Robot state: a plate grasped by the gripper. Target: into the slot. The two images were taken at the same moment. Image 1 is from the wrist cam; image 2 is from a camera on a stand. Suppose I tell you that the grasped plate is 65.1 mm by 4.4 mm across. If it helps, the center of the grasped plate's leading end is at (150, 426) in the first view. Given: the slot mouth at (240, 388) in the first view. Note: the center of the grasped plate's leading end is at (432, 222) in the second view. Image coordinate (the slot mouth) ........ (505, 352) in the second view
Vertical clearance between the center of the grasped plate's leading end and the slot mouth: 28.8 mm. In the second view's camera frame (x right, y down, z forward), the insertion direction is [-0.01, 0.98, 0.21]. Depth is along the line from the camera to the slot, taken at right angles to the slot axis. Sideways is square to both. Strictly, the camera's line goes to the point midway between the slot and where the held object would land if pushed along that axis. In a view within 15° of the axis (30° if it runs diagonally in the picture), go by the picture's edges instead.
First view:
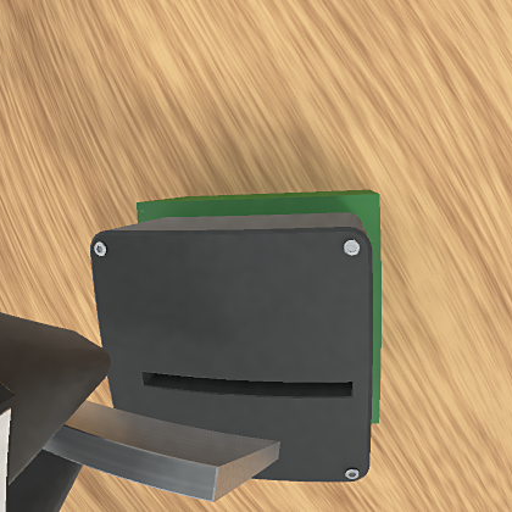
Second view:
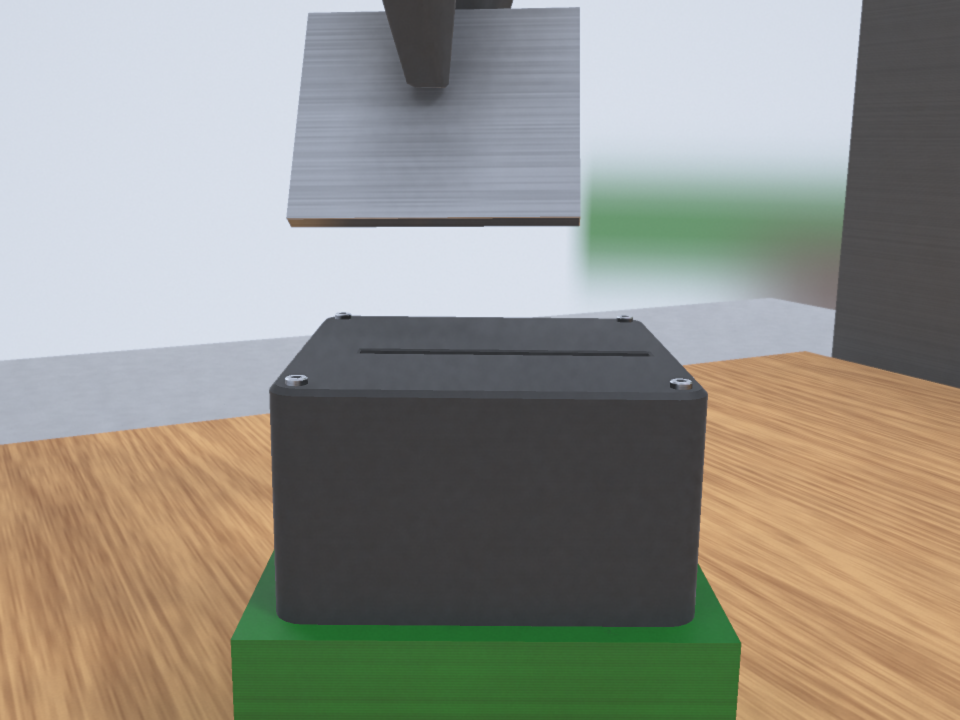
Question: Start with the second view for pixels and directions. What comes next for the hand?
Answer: Swing the plate's rear end 32° nearer to the camera, pivoting on its leading end. Turn it 5° anticlockwise, as seen from its rear end. Shift the plate 16.5 mm to the right and 1.9 mm nearer to the camera. Then push it straight in.

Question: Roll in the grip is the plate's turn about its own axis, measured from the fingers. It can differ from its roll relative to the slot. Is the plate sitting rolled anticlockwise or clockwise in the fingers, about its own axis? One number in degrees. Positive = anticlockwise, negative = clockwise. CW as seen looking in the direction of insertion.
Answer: 23

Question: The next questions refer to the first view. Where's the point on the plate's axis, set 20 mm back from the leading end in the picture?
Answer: (112, 424)

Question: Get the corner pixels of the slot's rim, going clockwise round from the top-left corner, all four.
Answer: (141, 372), (352, 382), (351, 397), (143, 385)

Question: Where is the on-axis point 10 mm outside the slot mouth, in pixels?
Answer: (232, 404)

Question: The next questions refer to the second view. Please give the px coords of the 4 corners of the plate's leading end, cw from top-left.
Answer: (286, 218), (580, 217), (579, 226), (290, 228)

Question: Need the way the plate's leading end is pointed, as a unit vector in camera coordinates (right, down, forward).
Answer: [-0.03, 0.94, -0.34]

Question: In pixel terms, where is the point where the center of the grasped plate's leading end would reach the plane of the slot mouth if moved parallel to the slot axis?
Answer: (432, 349)

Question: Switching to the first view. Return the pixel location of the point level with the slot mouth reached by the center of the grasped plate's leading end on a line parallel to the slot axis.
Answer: (188, 378)
